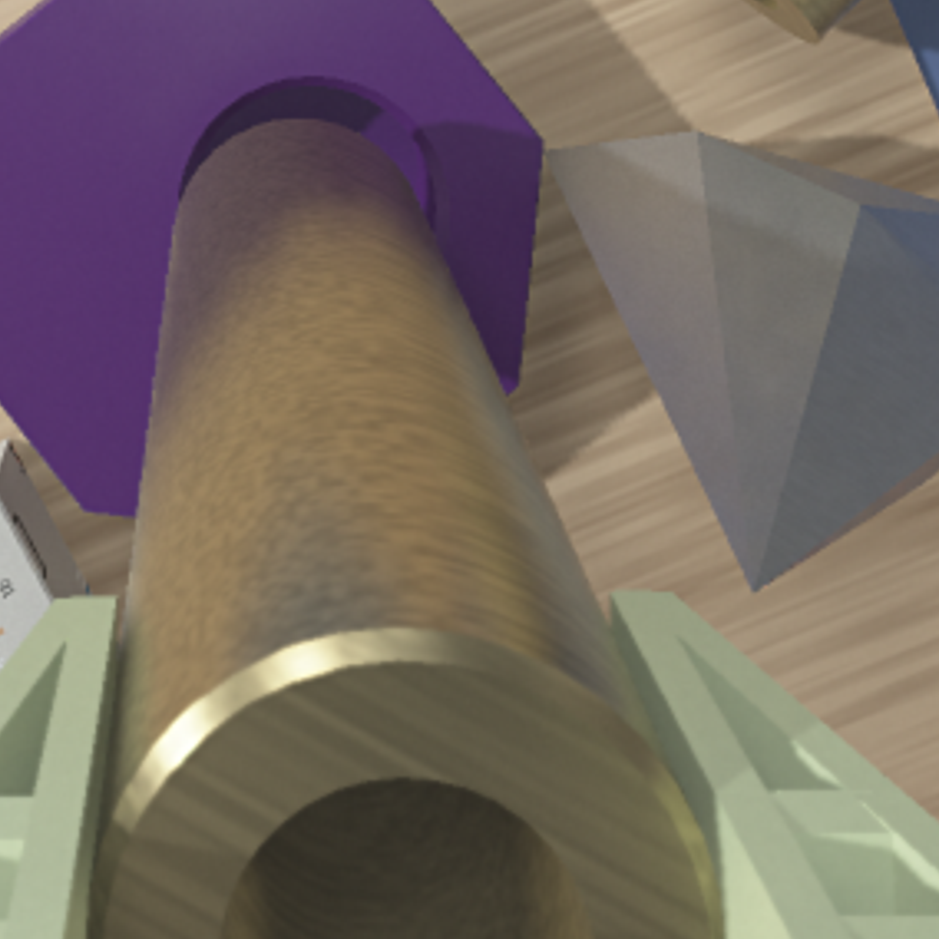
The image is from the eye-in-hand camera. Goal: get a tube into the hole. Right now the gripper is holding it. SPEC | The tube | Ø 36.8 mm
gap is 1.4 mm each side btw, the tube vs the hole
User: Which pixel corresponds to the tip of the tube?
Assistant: (299, 246)
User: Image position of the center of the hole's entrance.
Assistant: (313, 213)
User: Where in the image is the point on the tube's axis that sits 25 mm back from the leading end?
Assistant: (310, 318)
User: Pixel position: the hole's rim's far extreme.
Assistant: (334, 336)
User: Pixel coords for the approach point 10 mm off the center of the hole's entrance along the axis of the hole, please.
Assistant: (317, 235)
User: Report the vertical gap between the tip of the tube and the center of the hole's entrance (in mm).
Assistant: 19
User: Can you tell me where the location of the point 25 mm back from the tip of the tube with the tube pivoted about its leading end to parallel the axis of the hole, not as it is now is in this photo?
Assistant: (310, 318)
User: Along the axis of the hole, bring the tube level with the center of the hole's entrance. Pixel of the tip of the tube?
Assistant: (293, 202)
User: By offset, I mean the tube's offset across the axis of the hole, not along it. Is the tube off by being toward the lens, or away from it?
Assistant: Toward the lens, 2 mm.
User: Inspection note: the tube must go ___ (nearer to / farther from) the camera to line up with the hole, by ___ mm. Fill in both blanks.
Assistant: Farther from, 2 mm
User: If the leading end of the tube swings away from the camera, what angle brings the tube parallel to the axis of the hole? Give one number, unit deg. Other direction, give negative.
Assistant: 0.0
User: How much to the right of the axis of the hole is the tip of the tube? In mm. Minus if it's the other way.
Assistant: -3
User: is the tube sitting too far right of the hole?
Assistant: no
